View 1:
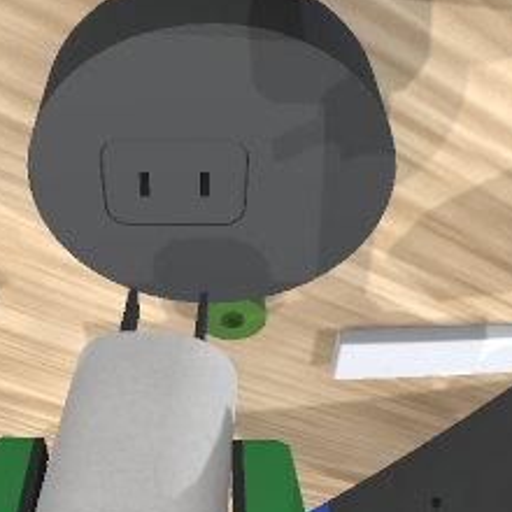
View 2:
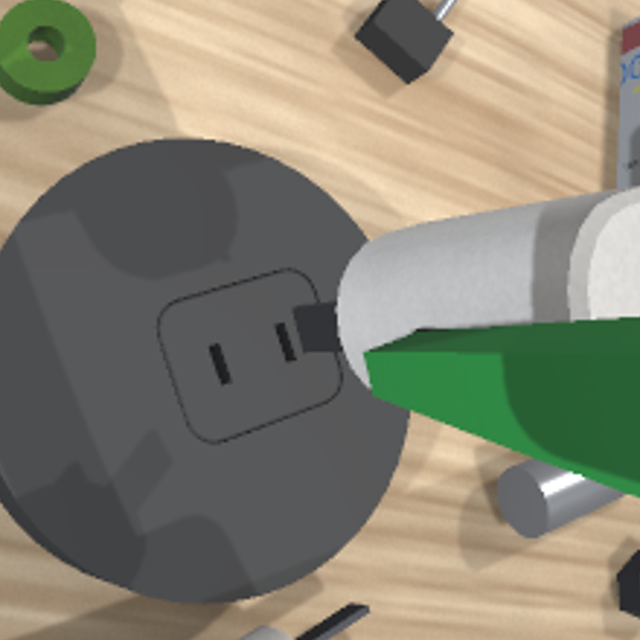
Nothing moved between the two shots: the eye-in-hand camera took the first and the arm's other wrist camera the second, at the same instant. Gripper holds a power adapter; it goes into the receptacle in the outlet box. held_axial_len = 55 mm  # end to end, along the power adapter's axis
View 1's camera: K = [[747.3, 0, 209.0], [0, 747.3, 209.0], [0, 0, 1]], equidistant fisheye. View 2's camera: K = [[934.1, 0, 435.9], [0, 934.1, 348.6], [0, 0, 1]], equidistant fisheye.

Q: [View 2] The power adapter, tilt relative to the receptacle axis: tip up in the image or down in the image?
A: up
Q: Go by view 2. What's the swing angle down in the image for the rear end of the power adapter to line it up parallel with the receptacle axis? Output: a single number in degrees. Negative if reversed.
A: -9
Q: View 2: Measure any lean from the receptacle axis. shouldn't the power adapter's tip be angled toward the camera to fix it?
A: no
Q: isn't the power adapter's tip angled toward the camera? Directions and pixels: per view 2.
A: yes
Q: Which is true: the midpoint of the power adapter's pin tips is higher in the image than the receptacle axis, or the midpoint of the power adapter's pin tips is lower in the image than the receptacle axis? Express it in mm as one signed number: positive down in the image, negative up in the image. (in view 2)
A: -0.9
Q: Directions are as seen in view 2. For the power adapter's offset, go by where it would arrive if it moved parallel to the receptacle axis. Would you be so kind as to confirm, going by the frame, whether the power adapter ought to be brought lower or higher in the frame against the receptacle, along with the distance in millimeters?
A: Lower, 0.9 mm
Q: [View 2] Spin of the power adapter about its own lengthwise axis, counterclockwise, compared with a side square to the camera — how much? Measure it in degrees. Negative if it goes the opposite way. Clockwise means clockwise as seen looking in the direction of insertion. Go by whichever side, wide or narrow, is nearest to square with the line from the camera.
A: 12
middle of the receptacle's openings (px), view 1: [174, 184]
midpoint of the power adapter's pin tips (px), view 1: [169, 301]
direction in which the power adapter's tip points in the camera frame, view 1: [0.08, -0.57, 0.82]
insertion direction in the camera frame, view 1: [0.00, -0.69, 0.72]
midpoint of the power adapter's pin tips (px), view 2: [336, 315]
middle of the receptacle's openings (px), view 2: [253, 353]
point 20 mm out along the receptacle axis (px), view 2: [305, 334]
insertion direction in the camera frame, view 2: [-0.56, 0.14, 0.82]
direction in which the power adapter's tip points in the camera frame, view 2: [-0.66, 0.02, 0.75]
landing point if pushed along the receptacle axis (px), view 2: [251, 347]
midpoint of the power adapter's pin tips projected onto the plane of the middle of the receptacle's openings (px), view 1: [174, 187]
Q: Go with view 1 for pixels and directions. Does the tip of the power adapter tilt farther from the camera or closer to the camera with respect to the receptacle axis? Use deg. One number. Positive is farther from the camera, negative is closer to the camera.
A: 9
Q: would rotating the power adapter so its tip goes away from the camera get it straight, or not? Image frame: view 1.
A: no
